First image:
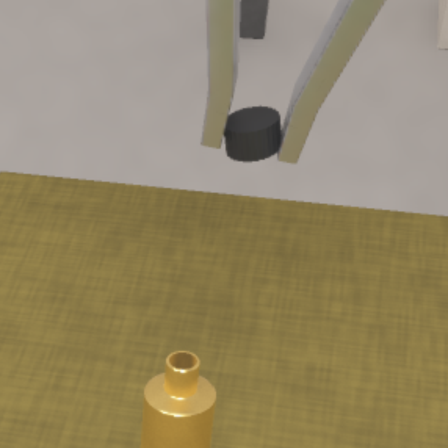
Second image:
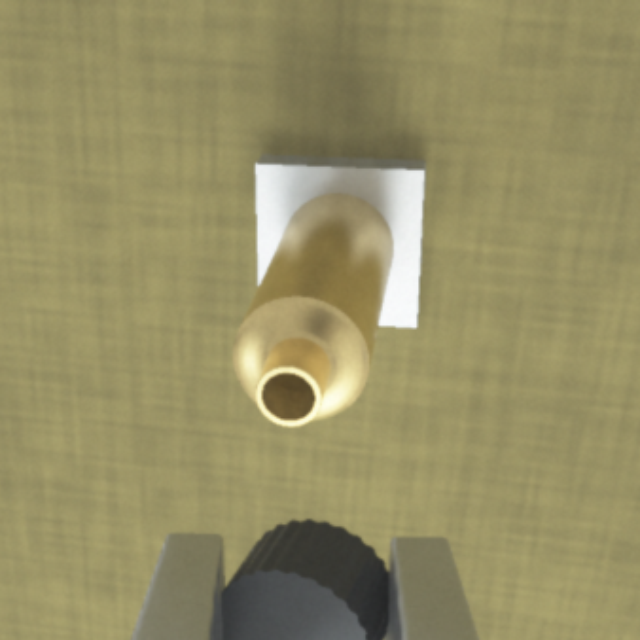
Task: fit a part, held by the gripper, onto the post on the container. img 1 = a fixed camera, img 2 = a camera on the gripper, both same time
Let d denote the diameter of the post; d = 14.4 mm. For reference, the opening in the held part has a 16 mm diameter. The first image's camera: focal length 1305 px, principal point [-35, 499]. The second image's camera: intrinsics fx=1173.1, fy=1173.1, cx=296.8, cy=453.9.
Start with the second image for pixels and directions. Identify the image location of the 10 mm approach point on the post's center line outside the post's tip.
[280, 419]

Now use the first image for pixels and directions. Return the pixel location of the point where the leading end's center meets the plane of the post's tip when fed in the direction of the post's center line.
[231, 338]

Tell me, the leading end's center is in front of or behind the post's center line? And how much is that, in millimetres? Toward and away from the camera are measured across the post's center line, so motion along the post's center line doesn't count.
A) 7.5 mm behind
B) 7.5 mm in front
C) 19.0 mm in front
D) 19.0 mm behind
D

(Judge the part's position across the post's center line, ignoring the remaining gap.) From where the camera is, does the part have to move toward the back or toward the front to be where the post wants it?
front

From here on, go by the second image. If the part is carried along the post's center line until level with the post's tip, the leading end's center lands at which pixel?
[379, 317]

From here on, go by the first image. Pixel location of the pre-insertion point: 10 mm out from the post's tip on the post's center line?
[184, 341]

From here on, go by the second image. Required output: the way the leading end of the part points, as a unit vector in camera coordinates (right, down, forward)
[0.34, -0.47, 0.82]

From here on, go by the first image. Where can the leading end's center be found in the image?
[254, 148]

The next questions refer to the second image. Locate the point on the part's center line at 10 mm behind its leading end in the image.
[296, 629]

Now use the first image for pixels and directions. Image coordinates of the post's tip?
[183, 360]

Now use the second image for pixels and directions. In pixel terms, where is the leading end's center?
[321, 586]

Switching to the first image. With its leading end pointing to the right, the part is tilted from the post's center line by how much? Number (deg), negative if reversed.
+11.2

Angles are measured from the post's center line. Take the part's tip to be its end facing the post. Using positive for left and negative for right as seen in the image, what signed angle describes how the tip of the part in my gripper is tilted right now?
-11.2°

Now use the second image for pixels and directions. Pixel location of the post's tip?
[288, 397]

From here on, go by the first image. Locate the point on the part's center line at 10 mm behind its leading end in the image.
[251, 124]

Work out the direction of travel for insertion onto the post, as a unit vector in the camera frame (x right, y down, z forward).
[0.04, 0.72, 0.69]

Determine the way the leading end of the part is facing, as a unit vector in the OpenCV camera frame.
[0.23, 0.74, 0.63]

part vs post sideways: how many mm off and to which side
19.2 mm, right

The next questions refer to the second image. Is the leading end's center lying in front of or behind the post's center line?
In front

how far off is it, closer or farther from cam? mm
closer, 23.3 mm

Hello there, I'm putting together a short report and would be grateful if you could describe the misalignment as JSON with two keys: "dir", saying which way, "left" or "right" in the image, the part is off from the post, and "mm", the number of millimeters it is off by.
{"dir": "right", "mm": 13.7}
